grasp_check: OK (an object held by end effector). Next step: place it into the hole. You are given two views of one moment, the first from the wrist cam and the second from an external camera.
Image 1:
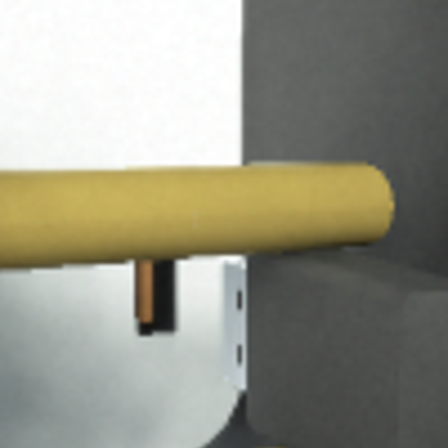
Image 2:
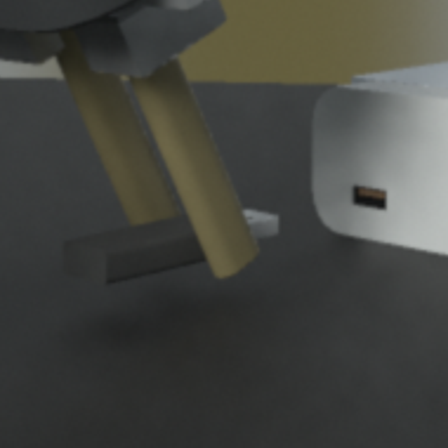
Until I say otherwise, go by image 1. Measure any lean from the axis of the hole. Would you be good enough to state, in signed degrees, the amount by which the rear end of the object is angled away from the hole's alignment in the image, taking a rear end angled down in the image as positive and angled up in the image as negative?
+2°

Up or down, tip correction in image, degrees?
Down 2°

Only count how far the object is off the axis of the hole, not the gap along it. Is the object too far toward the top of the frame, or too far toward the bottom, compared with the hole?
Too far toward the bottom

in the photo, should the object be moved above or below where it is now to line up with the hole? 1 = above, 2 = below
1
